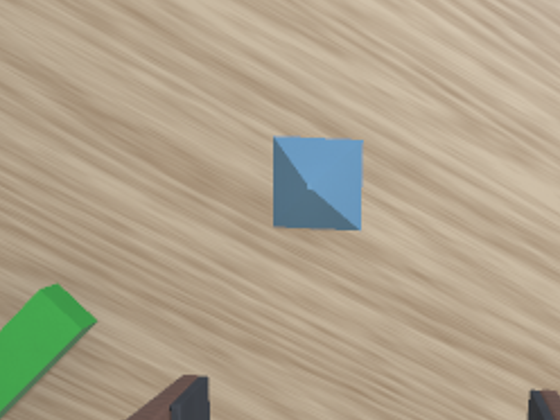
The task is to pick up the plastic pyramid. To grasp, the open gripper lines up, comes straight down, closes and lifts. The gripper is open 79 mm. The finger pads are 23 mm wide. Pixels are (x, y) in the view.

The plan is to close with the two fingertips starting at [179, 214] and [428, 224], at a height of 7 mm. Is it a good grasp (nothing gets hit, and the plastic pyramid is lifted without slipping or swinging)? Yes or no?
No
